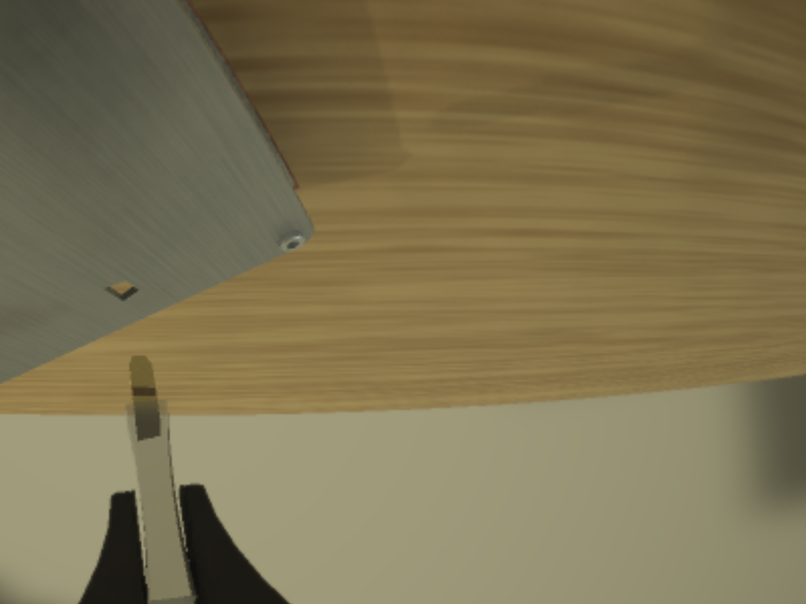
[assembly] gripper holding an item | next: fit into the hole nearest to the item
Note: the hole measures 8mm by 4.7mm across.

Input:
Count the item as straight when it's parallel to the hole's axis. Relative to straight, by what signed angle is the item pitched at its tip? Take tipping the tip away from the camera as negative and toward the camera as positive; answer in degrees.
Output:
-11°
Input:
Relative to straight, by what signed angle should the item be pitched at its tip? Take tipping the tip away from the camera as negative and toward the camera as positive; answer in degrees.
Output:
+11°
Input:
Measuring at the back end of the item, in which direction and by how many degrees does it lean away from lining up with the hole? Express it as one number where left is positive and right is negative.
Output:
+5°
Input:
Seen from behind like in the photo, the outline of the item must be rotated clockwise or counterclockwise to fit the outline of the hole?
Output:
counterclockwise
